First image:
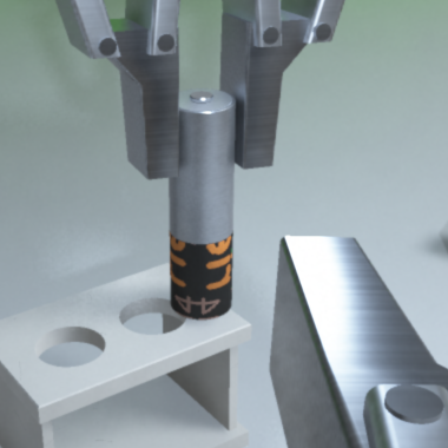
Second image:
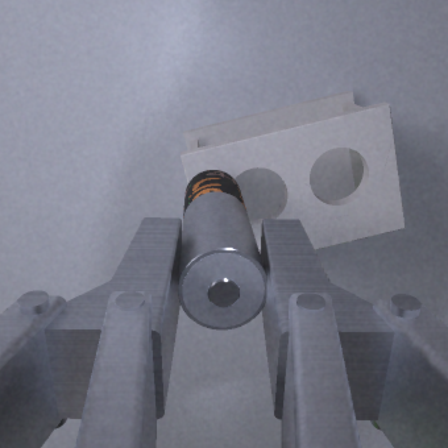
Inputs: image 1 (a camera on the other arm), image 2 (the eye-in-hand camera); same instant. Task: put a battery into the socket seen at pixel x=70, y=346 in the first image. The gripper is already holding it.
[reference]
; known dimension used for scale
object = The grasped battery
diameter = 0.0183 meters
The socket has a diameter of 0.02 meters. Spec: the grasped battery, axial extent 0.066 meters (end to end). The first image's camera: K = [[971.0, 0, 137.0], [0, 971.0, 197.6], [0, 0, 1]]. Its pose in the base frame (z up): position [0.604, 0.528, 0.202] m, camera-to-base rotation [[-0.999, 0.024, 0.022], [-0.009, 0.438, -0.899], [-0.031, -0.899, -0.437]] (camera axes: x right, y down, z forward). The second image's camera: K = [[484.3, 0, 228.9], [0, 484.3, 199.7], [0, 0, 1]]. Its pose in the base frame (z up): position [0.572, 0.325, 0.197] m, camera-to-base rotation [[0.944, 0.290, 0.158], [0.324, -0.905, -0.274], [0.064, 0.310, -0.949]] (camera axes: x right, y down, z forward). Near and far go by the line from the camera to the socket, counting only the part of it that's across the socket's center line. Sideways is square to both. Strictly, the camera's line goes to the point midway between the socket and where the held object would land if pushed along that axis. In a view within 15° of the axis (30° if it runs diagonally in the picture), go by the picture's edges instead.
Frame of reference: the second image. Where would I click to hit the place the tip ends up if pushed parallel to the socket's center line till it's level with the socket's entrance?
[212, 195]
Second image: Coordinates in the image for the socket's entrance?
[339, 177]
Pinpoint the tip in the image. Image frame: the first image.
[201, 303]
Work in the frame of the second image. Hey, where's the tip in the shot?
[213, 196]
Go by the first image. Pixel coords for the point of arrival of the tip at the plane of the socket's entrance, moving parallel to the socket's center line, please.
[201, 307]
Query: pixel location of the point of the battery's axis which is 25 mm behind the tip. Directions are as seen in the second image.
[215, 222]
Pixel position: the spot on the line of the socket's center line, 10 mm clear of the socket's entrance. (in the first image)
[68, 316]
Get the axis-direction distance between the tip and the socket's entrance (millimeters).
1.2
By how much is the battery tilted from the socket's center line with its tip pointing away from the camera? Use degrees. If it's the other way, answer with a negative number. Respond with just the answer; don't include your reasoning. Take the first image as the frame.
1
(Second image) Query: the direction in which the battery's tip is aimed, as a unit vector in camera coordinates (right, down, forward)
[-0.06, -0.30, 0.95]
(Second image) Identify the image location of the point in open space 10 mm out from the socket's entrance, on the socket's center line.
[348, 185]
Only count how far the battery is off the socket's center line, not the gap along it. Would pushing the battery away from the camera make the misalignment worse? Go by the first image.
Yes
